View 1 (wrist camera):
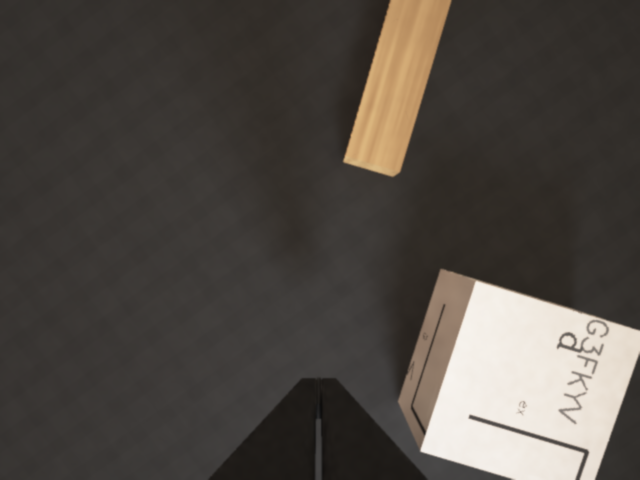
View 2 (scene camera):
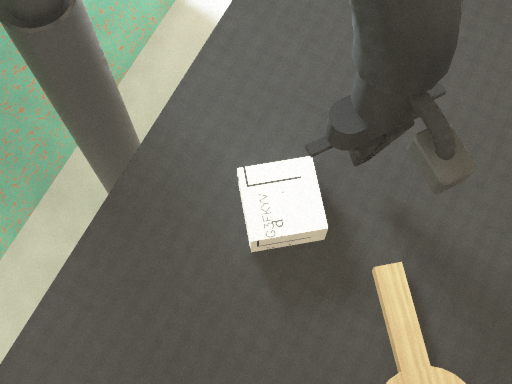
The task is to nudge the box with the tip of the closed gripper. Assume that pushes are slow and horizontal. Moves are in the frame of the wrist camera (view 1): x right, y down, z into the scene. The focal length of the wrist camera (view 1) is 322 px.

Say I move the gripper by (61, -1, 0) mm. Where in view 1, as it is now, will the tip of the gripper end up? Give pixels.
(459, 381)

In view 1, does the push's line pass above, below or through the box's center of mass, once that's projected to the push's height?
Through it

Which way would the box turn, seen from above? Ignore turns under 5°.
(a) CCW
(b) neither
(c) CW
b
